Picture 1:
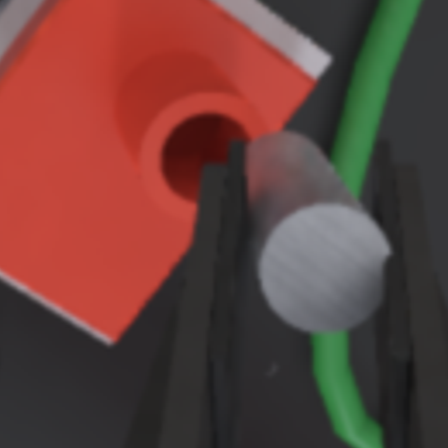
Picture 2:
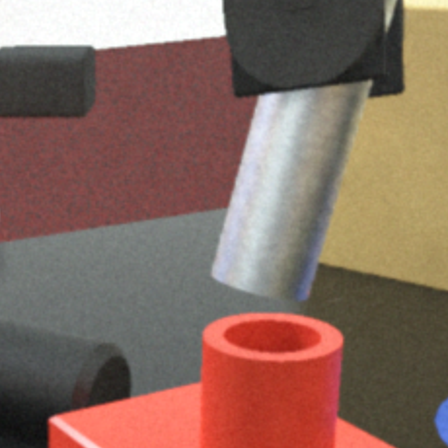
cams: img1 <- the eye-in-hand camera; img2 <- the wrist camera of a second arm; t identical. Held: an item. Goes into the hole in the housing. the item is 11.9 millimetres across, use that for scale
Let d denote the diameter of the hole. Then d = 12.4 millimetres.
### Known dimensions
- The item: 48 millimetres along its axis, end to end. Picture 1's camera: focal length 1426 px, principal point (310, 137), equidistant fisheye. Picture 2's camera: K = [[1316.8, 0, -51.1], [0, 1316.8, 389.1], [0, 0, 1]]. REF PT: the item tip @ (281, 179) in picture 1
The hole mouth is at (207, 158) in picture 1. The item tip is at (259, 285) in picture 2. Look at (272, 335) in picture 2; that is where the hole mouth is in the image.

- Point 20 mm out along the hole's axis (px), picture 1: (244, 214)
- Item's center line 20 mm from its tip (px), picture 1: (296, 210)
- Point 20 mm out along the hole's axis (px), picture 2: (280, 184)
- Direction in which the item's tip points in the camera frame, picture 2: [-0.20, 0.93, 0.31]
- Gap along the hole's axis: 9.1 mm
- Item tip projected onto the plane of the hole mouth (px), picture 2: (255, 354)
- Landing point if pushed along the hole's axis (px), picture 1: (262, 155)
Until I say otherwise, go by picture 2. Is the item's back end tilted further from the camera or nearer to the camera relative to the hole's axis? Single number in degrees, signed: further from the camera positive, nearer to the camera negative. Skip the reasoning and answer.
8
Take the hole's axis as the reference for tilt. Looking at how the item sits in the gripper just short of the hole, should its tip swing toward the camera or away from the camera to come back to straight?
Its tip should swing 8° away from the camera.
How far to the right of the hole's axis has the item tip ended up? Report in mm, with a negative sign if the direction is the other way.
-1.9
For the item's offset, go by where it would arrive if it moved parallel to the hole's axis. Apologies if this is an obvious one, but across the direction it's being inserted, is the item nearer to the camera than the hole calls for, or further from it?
nearer
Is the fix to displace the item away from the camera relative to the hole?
Yes
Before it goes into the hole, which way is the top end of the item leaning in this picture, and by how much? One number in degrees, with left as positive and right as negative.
-13°
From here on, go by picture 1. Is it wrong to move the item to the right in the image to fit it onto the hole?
Yes
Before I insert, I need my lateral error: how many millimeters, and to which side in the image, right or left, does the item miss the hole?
7.3 mm, right
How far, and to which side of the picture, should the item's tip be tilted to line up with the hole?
10° to the left
